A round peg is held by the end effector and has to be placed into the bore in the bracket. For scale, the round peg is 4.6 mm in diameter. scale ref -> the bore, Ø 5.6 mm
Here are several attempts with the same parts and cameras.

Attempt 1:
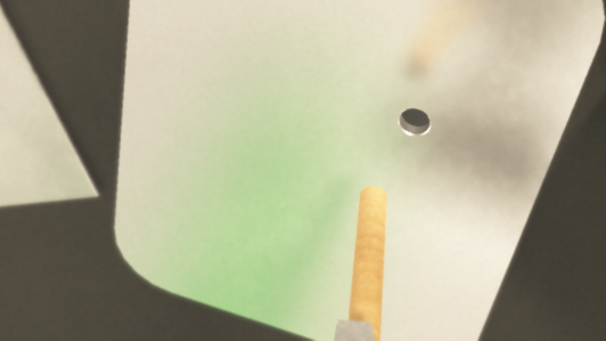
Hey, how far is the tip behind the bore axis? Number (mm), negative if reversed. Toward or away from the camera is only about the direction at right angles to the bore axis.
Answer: 1.9
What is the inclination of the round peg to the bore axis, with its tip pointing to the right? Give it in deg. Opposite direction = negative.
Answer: -9
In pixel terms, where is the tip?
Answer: (373, 197)
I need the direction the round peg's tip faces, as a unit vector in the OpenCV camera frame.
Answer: [0.07, -0.49, 0.87]
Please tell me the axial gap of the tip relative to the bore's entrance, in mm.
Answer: 20.0

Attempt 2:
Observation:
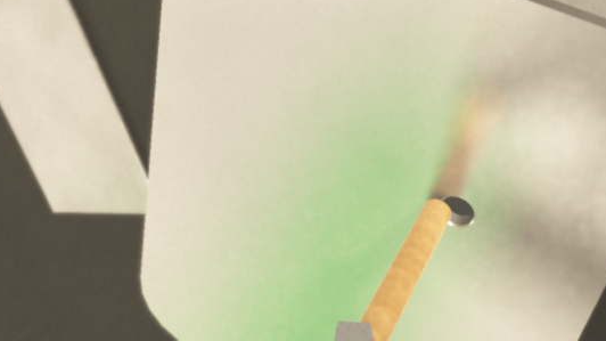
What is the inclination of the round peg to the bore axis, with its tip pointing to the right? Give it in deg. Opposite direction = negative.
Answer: 2
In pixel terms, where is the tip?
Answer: (437, 210)
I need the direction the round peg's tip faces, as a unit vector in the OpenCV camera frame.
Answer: [0.41, -0.44, 0.80]
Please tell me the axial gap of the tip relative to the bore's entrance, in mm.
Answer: 1.0

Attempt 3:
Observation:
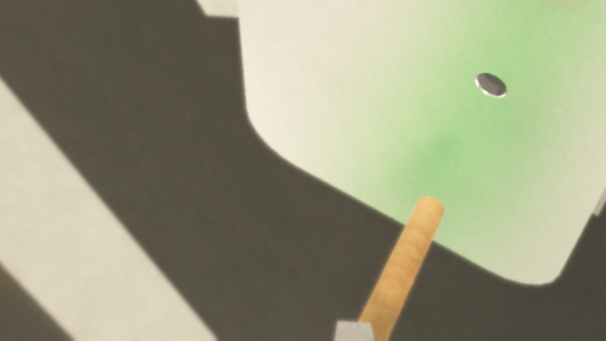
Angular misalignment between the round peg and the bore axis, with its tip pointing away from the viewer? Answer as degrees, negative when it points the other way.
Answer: 19
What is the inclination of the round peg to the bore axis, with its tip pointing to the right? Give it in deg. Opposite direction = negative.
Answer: -3
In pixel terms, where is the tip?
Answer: (430, 207)
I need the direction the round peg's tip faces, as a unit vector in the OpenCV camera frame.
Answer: [0.37, -0.45, 0.81]
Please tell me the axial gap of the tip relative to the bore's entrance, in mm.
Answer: 27.3

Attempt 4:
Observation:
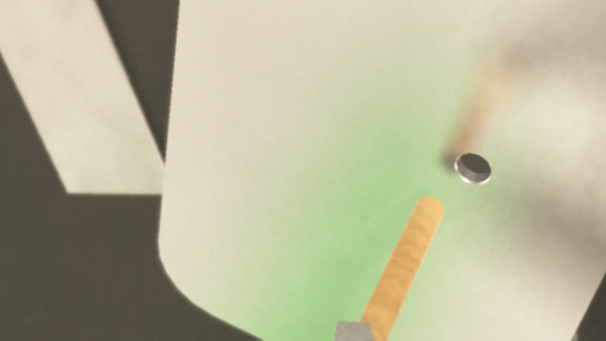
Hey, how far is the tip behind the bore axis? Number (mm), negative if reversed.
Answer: 6.0
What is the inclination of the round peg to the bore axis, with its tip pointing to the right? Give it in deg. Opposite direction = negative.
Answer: -1
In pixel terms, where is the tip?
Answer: (430, 207)
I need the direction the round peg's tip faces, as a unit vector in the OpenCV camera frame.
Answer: [0.37, -0.45, 0.81]
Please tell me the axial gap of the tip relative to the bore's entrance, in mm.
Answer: 6.2

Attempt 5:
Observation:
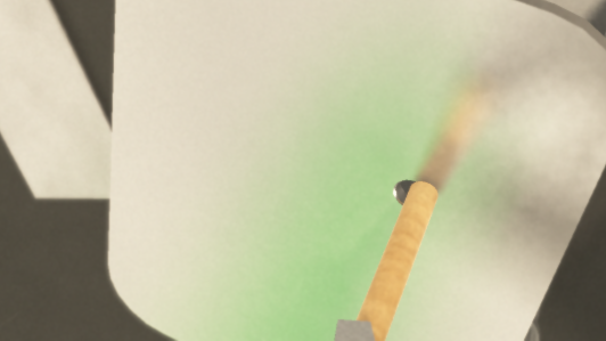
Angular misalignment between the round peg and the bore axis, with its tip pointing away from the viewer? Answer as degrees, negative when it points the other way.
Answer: -3
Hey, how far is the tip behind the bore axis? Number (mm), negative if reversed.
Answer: -2.1
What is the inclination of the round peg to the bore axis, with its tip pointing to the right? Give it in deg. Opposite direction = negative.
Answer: -2
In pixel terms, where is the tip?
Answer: (424, 192)
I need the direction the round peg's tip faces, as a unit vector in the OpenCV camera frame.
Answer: [0.33, -0.53, 0.78]
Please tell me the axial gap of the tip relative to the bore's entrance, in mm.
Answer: 0.3

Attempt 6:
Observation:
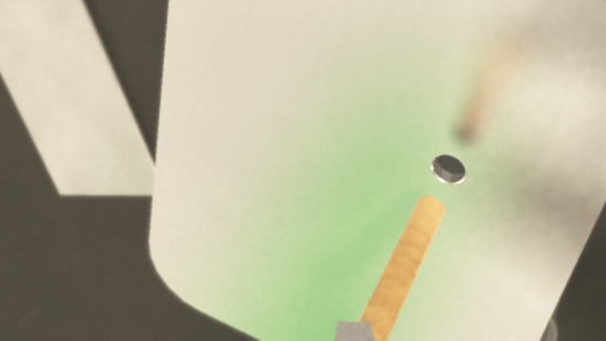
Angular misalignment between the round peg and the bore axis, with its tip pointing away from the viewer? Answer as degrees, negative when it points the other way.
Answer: 0
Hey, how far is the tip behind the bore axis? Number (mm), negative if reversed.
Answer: 0.0
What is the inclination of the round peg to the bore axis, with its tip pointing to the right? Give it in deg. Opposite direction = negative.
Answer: 0
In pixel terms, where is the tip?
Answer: (430, 207)
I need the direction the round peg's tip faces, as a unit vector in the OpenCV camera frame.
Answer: [0.37, -0.45, 0.81]
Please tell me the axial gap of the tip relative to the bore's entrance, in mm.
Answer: 10.2

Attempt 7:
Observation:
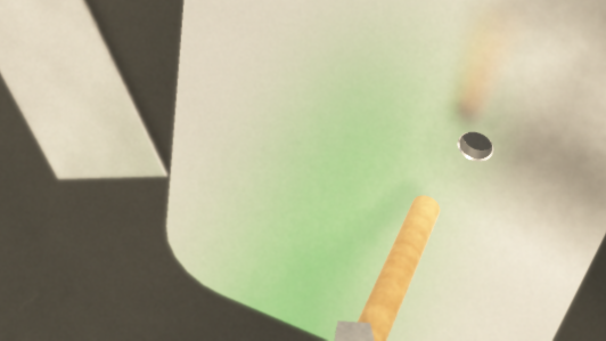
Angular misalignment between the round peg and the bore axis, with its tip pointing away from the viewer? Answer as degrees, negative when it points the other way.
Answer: 2
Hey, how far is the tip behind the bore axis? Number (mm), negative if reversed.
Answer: 4.5
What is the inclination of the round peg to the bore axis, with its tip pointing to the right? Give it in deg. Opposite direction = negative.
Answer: 1
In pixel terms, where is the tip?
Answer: (426, 207)
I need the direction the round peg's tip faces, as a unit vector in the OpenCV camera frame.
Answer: [0.35, -0.45, 0.82]
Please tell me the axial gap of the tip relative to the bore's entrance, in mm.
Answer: 13.0

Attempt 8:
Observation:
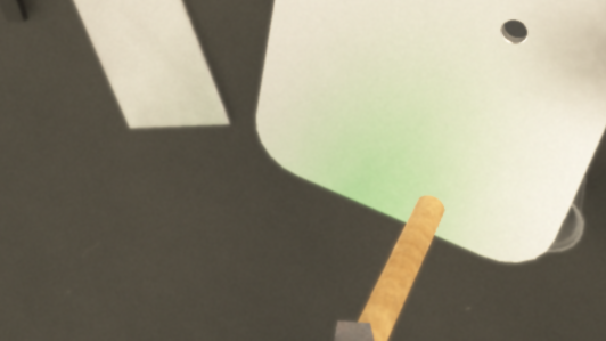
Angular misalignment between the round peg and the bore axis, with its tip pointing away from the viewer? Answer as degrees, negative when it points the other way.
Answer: 0
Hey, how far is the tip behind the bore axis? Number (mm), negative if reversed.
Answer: -0.3
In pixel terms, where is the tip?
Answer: (430, 207)
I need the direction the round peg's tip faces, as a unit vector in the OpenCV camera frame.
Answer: [0.37, -0.46, 0.81]
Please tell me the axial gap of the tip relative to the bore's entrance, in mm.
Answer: 60.2
